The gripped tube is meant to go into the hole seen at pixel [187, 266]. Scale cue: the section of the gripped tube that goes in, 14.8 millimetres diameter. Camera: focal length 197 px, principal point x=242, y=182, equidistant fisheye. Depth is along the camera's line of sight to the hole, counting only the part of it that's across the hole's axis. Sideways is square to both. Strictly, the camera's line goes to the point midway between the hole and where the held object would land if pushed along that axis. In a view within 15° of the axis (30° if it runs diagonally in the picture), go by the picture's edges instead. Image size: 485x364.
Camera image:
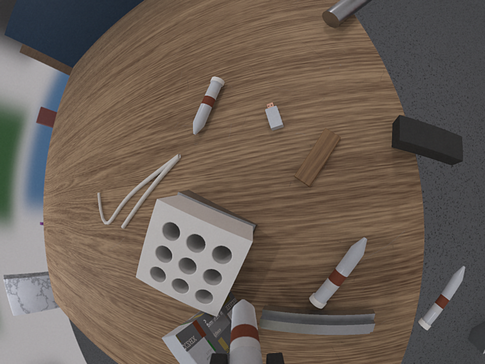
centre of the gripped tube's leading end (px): x=243, y=301
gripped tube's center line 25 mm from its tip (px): x=243, y=320
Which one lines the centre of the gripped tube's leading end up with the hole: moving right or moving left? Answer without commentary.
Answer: left
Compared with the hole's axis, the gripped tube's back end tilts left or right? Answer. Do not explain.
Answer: right
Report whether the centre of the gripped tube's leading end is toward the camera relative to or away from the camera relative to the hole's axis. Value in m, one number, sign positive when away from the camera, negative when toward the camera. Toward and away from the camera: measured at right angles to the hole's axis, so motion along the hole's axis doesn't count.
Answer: 0.0004
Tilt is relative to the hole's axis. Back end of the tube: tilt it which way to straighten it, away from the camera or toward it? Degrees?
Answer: Away from the camera, 6°
